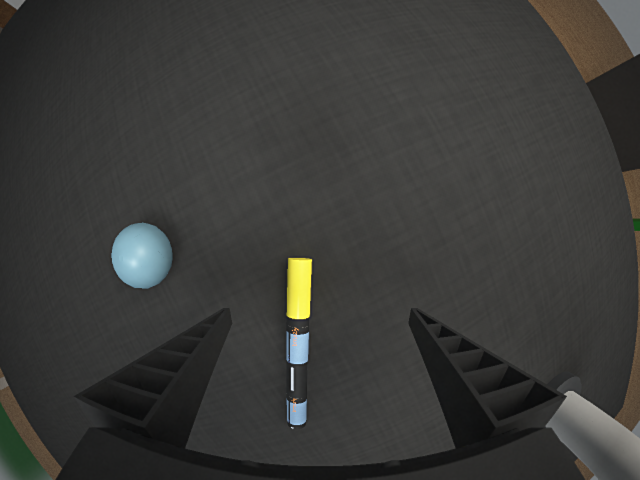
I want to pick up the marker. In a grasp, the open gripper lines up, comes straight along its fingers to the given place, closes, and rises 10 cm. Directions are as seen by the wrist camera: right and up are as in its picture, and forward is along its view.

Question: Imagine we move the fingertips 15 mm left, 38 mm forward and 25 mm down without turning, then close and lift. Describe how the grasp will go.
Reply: It's held firmly, and lifts cleanly.

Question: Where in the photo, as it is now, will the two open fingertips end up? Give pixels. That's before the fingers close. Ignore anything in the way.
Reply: [230, 332] and [370, 334]

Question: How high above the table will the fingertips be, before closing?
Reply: 7 mm

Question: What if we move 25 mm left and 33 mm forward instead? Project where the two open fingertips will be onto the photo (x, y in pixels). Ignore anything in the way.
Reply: [213, 301] and [359, 304]

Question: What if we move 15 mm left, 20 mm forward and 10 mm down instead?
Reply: [220, 319] and [377, 322]

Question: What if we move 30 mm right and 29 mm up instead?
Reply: [279, 266] and [456, 264]
